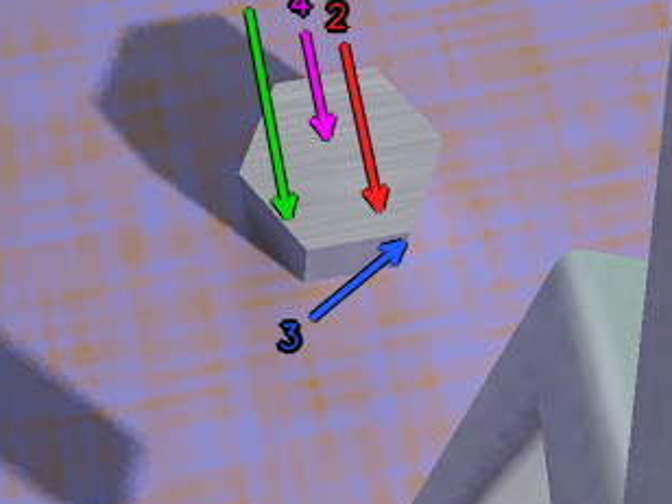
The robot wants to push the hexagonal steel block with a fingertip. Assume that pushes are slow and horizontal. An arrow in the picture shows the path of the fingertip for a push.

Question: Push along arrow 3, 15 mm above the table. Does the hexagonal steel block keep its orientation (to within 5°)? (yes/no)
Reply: no
